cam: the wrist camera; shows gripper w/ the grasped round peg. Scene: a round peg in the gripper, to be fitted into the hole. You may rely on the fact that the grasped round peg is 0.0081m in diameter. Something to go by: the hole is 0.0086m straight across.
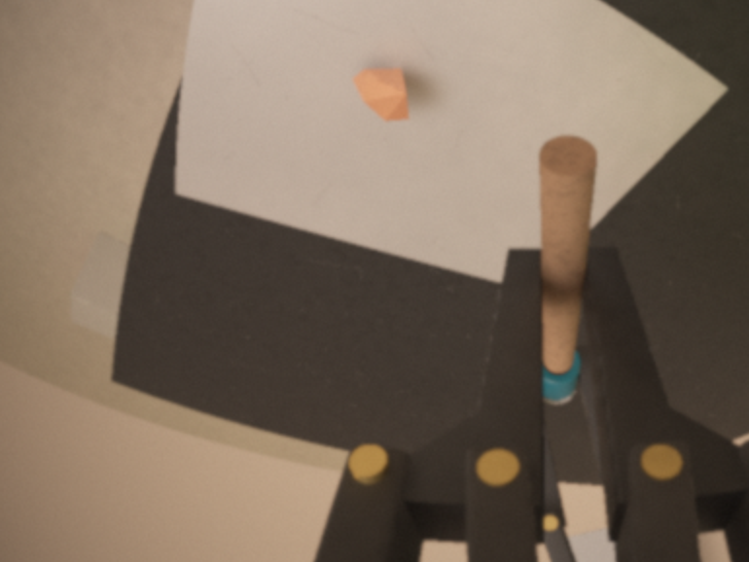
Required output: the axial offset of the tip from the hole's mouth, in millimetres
9 mm

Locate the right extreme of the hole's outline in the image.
(572, 362)

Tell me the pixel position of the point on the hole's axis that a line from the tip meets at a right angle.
(558, 350)

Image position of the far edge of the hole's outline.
(559, 348)

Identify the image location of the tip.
(558, 358)

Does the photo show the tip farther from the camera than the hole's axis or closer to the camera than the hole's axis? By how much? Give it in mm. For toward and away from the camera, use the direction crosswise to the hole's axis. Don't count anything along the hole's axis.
closer, 2 mm

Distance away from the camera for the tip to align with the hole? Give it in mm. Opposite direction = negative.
2

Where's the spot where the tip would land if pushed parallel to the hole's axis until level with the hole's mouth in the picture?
(557, 369)

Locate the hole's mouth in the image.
(558, 361)

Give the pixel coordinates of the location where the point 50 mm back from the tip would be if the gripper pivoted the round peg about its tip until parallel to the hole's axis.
(566, 263)
